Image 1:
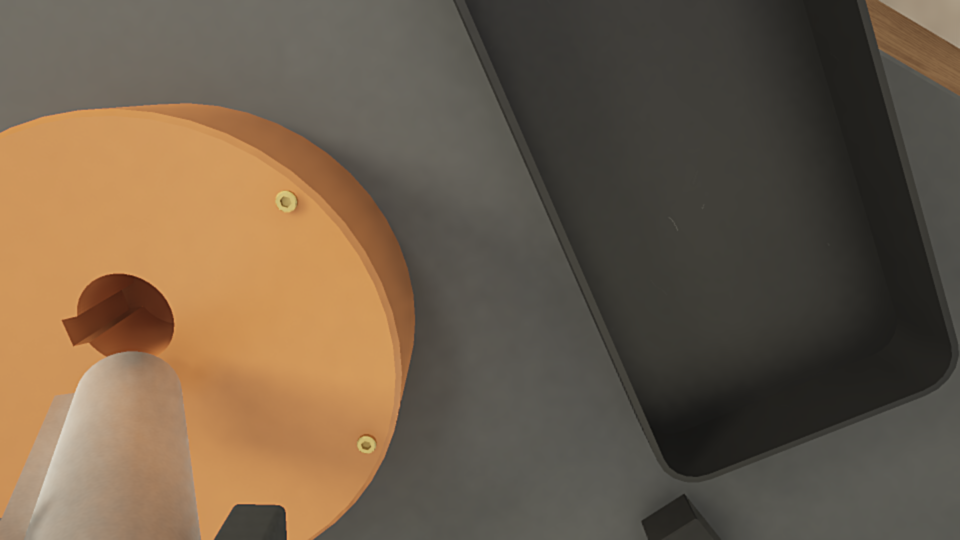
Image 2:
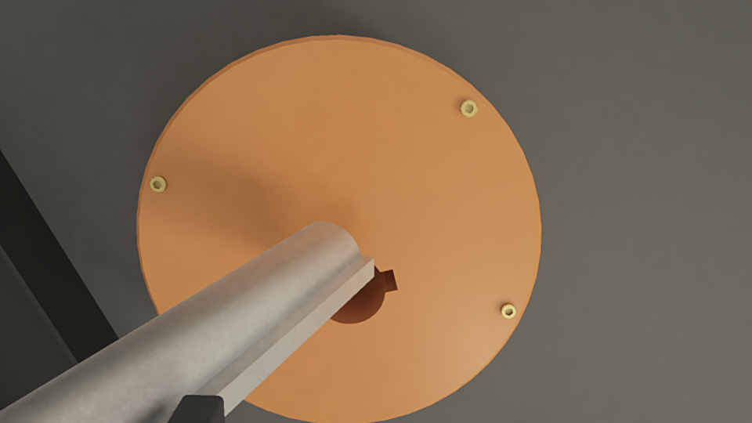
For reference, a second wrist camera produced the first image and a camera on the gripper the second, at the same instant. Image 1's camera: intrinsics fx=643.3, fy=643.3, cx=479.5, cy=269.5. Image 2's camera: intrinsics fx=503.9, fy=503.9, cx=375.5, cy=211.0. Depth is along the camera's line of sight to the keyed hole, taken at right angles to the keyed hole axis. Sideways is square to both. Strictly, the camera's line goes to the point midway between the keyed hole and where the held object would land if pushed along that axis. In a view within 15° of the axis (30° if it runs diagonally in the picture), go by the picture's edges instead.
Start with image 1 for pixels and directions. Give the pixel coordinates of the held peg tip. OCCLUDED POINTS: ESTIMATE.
(130, 397)

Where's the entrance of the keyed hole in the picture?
(125, 319)

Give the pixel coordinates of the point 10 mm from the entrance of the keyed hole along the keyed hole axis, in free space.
(108, 330)

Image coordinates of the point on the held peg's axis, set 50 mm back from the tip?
(123, 463)

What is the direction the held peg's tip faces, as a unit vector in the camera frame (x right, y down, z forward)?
[-0.45, -0.14, 0.88]

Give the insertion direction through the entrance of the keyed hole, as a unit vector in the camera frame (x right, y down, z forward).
[-0.01, -0.28, 0.96]

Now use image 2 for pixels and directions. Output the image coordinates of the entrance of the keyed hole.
(348, 290)

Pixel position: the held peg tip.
(329, 257)

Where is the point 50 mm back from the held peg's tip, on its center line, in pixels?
(241, 322)

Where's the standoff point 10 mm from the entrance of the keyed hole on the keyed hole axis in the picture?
(347, 299)

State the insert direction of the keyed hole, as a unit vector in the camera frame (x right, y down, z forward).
[0.00, -0.23, 0.97]

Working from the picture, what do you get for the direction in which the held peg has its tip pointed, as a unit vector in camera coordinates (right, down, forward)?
[0.44, -0.31, 0.84]

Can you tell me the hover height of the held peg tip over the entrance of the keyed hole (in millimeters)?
15.7 mm

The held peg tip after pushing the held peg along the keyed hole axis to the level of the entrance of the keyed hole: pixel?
(332, 245)

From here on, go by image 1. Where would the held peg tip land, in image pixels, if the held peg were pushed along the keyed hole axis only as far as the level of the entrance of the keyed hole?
(154, 375)

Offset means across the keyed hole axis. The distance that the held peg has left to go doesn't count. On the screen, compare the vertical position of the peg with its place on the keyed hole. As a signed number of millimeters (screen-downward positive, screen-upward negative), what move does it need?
-19.6 mm

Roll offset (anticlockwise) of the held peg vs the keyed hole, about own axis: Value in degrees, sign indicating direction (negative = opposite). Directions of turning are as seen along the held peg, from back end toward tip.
-15

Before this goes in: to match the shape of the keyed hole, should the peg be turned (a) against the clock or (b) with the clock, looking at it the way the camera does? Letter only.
a

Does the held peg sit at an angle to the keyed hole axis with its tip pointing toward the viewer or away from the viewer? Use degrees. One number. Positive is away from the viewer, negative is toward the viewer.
25

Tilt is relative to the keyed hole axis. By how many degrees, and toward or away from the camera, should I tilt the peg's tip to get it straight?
25 degrees, toward the camera.

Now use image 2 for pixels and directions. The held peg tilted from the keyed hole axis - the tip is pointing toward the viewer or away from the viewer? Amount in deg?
Toward, 13°

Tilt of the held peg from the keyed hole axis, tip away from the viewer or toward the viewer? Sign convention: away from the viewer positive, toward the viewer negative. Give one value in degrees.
-13
